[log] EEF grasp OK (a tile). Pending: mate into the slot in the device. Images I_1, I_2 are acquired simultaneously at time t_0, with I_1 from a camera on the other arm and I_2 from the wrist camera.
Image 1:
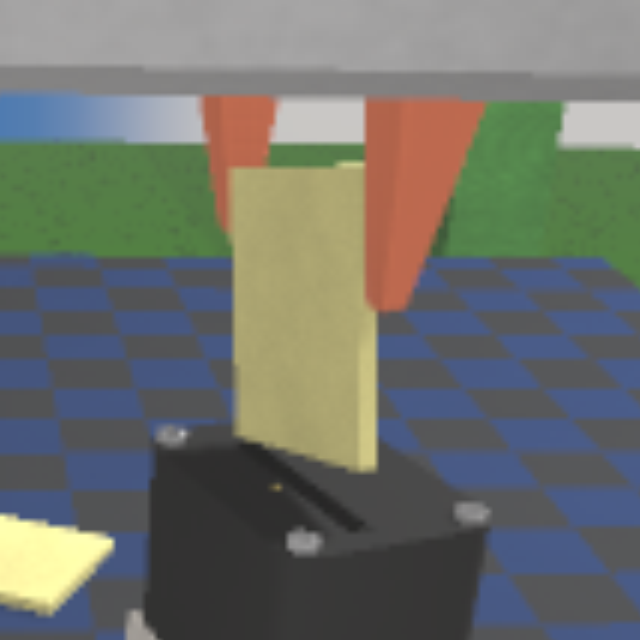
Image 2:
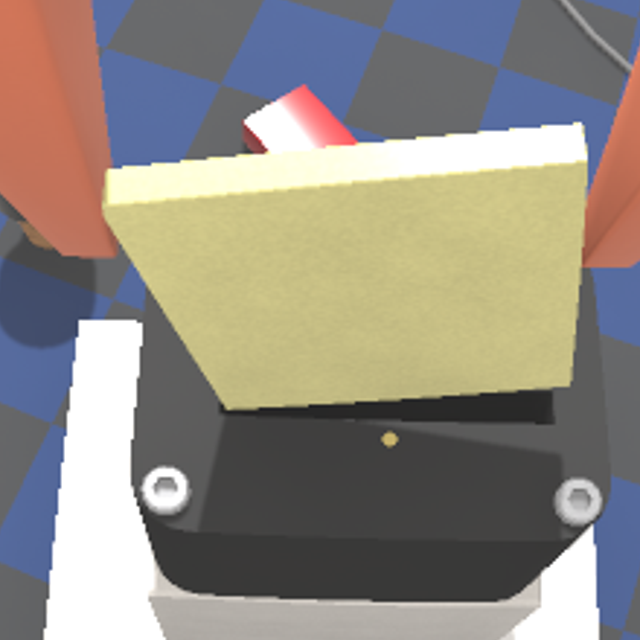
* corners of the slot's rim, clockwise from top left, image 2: (221, 380), (552, 390), (554, 423), (219, 413)
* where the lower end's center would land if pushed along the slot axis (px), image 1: (299, 483)
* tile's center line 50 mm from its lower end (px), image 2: (345, 199)
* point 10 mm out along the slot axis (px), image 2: (397, 377)
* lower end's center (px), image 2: (396, 385)
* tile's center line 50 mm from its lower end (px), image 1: (300, 201)
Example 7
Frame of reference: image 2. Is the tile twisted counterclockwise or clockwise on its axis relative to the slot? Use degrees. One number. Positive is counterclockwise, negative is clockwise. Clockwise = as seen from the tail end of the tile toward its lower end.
1
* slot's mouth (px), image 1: (299, 483)
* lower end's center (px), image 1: (302, 451)
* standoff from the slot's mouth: 7.2 mm
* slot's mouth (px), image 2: (389, 403)
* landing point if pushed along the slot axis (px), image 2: (390, 403)
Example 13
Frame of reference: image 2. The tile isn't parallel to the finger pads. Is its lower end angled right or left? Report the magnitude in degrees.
right, 12°
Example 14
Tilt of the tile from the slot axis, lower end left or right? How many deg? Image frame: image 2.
right, 12°
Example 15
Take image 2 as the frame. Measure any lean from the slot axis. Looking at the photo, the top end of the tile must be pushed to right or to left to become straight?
right
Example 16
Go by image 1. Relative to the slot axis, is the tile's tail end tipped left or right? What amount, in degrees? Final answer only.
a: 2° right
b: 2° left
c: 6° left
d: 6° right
c
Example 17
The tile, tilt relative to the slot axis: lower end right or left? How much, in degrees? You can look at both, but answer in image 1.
right, 6°
